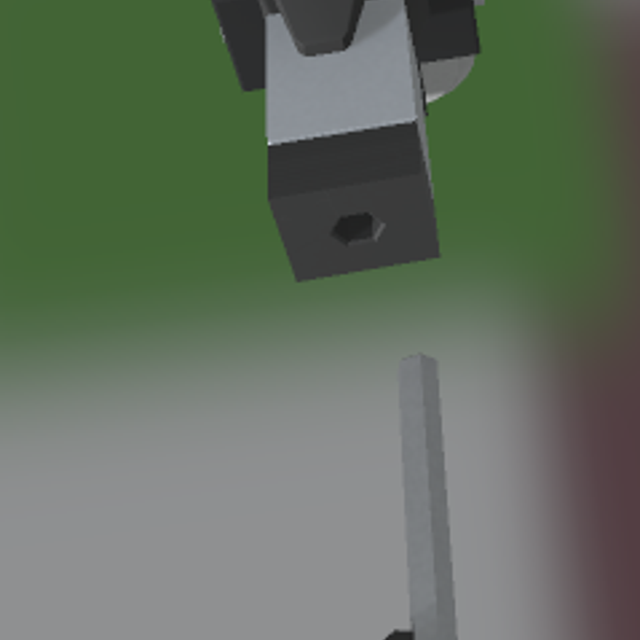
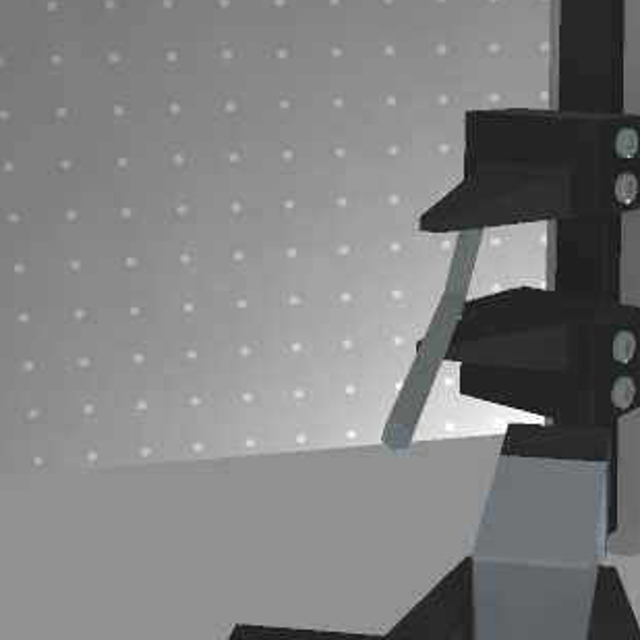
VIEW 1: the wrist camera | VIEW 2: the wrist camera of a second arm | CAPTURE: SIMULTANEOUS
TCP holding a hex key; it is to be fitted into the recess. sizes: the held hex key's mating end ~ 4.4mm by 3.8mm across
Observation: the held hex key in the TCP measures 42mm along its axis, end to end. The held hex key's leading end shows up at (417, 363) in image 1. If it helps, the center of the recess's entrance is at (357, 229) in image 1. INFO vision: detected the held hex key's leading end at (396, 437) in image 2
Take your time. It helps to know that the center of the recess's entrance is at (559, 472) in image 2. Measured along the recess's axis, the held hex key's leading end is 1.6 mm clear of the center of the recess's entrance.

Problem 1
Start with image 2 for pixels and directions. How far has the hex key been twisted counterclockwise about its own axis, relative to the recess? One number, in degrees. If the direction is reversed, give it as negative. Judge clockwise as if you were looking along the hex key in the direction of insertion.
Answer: 14
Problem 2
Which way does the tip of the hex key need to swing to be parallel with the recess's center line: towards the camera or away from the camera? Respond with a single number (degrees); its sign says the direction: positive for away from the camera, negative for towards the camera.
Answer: 2
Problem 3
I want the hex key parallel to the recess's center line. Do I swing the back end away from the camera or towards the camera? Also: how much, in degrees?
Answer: Towards, 2 degrees
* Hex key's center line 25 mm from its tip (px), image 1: (432, 609)
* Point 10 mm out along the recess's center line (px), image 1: (363, 321)
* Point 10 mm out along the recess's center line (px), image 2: (568, 426)
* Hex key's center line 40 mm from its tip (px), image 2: (453, 299)
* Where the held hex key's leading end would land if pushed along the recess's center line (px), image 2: (392, 445)
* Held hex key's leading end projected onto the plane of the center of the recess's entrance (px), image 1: (415, 349)
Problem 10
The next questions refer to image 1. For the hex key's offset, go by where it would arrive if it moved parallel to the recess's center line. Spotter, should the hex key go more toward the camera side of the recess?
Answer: Yes
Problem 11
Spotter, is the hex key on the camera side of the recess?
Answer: No
